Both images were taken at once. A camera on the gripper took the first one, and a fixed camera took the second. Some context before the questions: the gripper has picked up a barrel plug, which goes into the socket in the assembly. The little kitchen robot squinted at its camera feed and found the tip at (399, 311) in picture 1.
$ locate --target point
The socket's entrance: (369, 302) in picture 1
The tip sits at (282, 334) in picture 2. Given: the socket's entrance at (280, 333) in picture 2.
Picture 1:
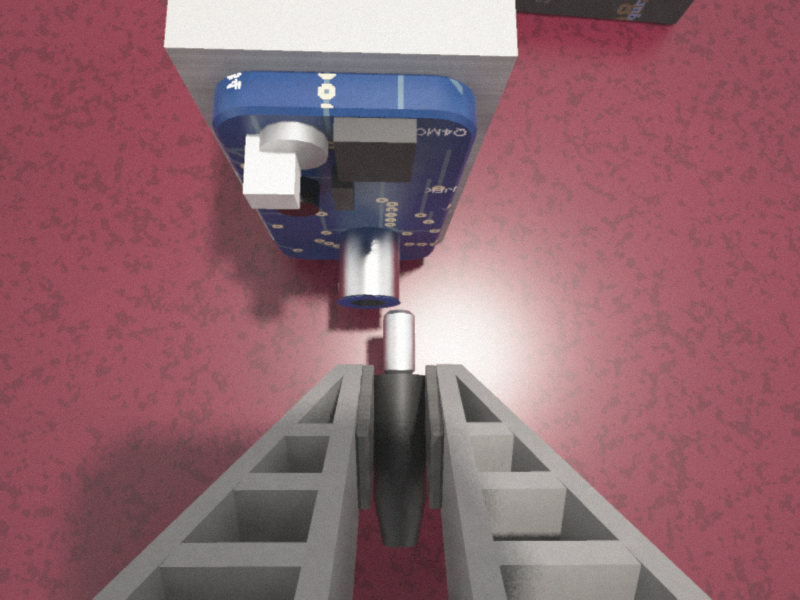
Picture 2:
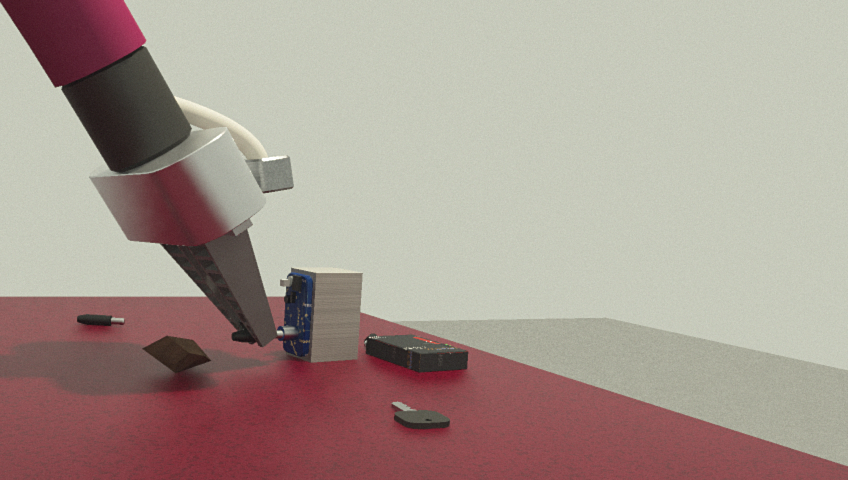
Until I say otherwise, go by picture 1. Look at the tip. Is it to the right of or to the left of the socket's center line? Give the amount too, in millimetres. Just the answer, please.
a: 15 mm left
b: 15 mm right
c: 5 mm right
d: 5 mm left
c

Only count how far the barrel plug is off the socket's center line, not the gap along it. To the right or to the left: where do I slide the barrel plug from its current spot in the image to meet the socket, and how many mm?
To the left, 5 mm

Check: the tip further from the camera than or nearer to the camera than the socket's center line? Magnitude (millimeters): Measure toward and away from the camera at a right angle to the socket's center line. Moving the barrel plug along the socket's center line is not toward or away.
0 mm

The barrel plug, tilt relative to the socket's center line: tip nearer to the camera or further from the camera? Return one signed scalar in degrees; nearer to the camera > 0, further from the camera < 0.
0
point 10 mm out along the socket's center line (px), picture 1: (368, 360)
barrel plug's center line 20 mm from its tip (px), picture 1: (399, 430)
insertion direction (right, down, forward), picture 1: [0.00, -0.98, 0.20]
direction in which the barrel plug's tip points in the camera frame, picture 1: [0.00, -0.98, 0.20]
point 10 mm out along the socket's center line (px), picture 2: (267, 334)
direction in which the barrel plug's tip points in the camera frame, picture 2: [0.79, 0.02, 0.62]
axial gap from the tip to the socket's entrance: 2 mm
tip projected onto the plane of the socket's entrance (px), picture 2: (284, 334)
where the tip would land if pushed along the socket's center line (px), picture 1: (399, 302)

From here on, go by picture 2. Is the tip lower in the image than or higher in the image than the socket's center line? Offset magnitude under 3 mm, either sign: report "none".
none
